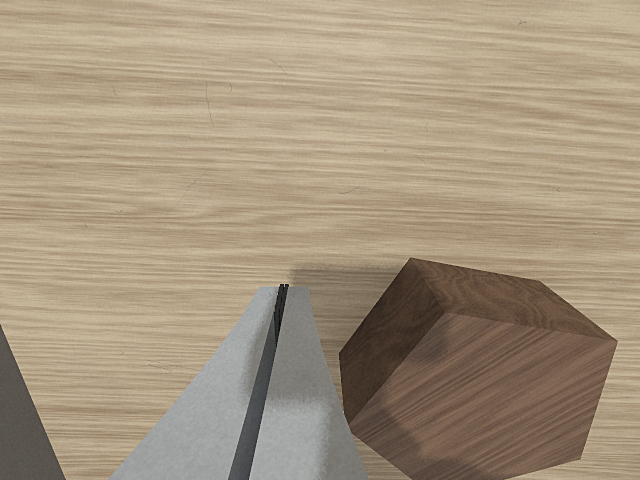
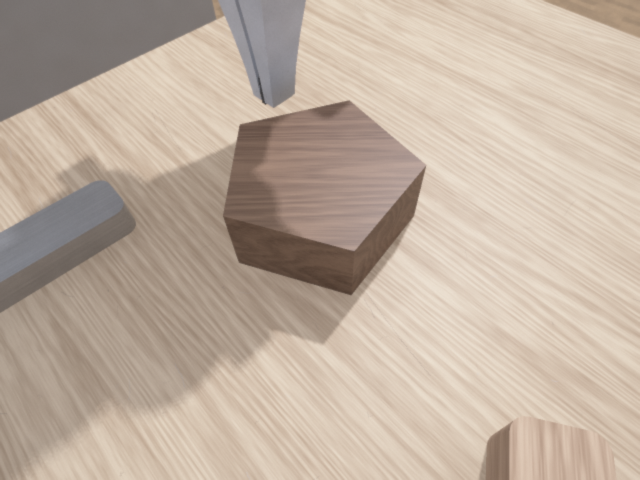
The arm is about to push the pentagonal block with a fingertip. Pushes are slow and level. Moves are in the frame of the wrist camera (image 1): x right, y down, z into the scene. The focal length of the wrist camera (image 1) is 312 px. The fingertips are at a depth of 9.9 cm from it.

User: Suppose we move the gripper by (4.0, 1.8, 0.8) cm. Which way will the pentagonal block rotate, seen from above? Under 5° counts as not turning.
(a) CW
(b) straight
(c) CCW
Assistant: b

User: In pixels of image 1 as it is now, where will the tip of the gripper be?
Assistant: (403, 353)

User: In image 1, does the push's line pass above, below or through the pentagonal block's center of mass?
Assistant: Through it

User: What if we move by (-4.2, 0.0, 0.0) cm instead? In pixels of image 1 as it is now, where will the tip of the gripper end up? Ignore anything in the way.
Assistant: (152, 304)
